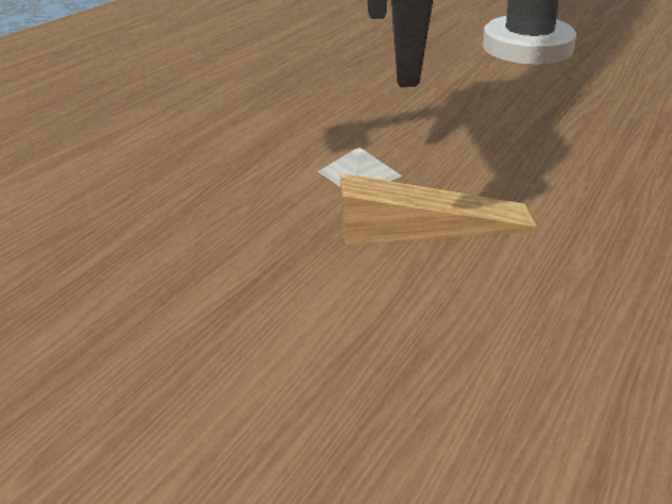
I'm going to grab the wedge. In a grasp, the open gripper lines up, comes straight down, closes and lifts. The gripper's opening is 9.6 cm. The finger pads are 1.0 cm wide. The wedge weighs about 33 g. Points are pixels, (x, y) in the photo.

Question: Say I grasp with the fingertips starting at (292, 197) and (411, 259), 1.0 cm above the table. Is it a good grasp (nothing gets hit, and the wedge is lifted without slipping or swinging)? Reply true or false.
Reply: false
